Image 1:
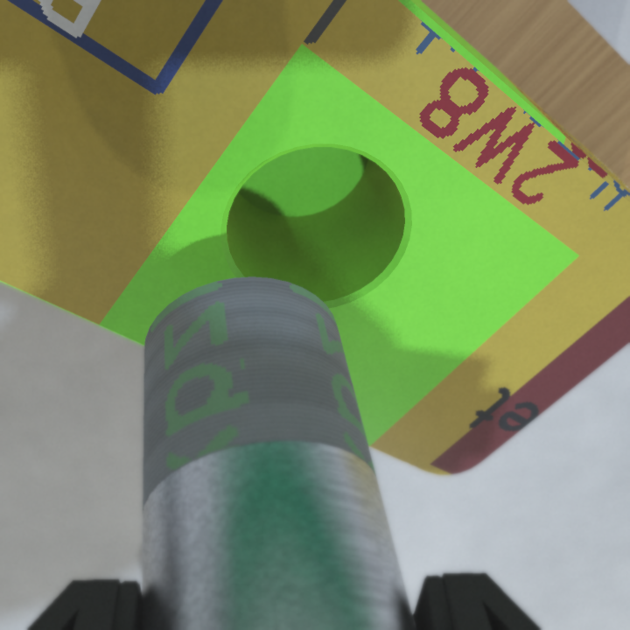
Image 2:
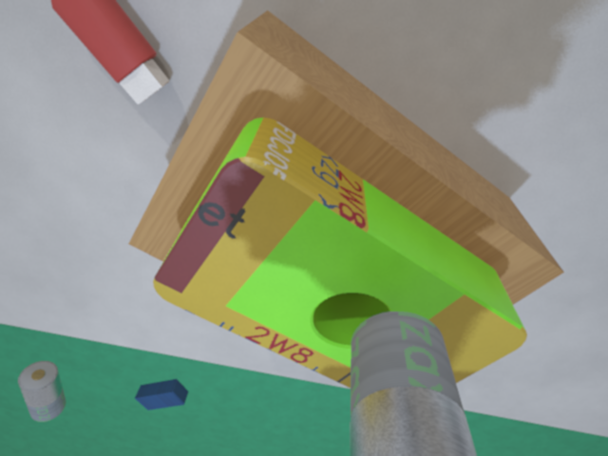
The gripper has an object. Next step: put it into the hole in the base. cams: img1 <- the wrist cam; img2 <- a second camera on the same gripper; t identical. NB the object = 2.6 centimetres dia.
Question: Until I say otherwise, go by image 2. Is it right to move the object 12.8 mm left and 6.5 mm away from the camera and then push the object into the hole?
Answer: No. Swing the object's rear end 7.4 deg away from the camera, pivoting on its tip. Then make that move, and push it straight in.
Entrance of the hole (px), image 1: (317, 234)
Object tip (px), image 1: (243, 347)
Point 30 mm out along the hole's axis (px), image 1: (352, 373)
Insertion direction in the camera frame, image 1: [-0.13, -0.61, 0.78]
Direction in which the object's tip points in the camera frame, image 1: [-0.16, -0.70, 0.69]
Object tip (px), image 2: (396, 345)
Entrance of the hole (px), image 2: (352, 322)
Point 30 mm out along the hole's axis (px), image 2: (355, 410)
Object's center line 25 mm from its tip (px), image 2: (407, 427)
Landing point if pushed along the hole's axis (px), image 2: (390, 306)
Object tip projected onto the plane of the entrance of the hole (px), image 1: (238, 283)
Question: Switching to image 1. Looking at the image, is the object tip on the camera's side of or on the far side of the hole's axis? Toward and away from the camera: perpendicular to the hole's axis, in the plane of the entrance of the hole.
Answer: Far side
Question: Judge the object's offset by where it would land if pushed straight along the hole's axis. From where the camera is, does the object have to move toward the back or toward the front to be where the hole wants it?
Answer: front
